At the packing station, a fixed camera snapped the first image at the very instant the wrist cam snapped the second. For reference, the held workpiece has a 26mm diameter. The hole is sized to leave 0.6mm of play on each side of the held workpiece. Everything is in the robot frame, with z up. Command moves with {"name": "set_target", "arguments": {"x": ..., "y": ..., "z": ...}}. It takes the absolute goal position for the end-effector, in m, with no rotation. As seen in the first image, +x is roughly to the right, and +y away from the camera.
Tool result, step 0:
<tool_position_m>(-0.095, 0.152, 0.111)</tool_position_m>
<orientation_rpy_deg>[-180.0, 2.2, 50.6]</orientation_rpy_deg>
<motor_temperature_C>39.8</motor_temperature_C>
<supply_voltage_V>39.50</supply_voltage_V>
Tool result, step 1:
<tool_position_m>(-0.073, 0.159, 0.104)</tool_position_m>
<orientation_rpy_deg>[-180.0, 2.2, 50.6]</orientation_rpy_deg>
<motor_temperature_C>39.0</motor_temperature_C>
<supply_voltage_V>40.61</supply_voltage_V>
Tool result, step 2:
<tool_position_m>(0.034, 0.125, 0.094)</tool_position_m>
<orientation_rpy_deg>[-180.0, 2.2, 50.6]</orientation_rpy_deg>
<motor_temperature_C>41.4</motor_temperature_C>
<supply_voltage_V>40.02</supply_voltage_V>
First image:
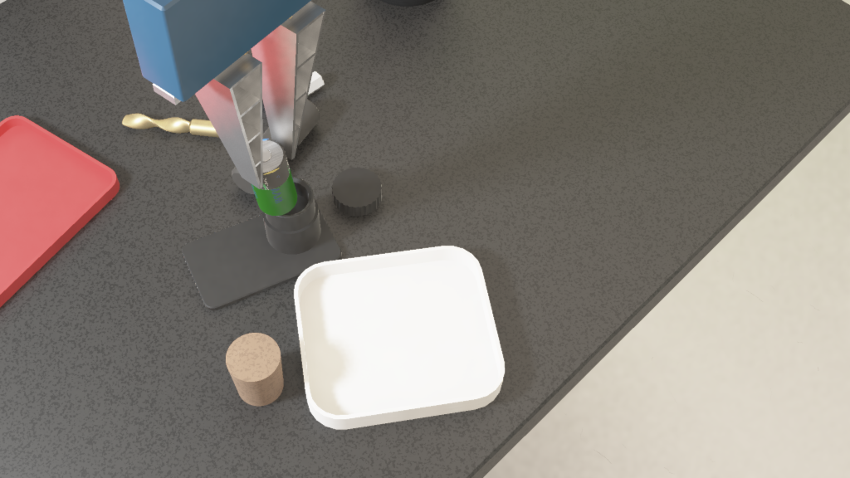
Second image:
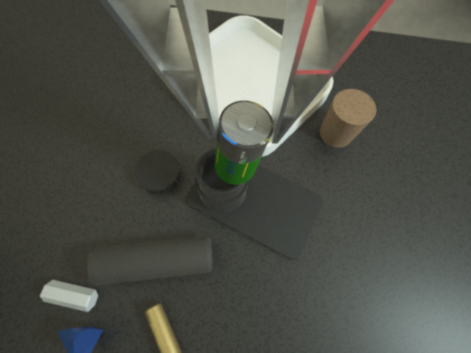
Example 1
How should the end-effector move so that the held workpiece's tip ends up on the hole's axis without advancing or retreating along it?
{"name": "set_target", "arguments": {"x": 0.040, "y": 0.132, "z": 0.094}}
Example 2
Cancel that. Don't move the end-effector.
{"name": "set_target", "arguments": {"x": 0.034, "y": 0.125, "z": 0.094}}
